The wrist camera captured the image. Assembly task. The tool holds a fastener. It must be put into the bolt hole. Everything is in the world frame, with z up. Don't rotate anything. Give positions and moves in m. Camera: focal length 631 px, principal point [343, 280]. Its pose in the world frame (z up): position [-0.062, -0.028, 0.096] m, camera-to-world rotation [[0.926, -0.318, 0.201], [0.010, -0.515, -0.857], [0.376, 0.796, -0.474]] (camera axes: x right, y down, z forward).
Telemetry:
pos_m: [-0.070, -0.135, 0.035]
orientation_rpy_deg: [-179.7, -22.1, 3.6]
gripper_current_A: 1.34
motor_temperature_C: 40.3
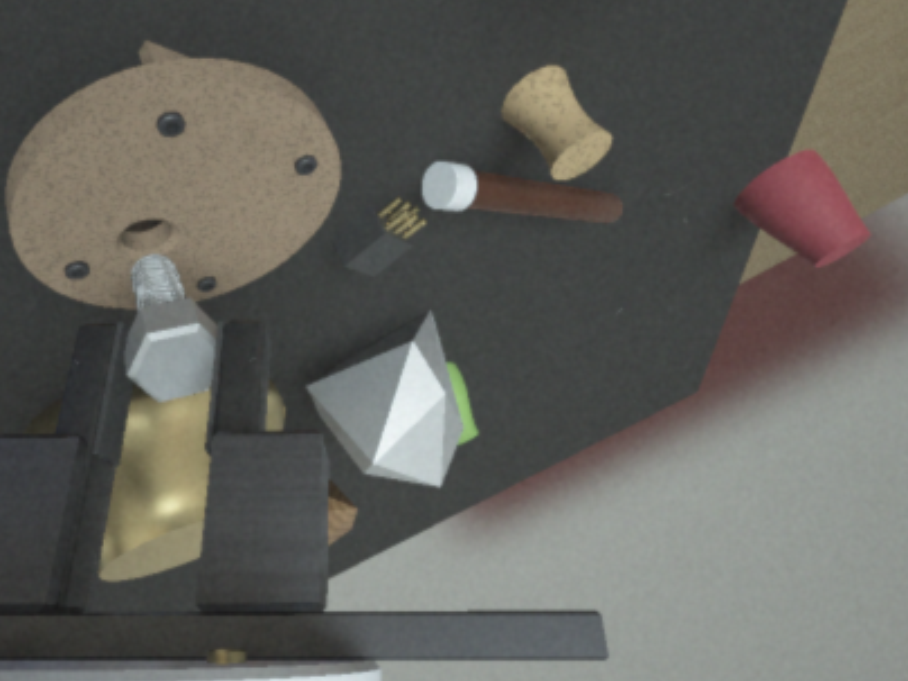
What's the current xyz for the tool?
[-0.070, -0.135, 0.035]
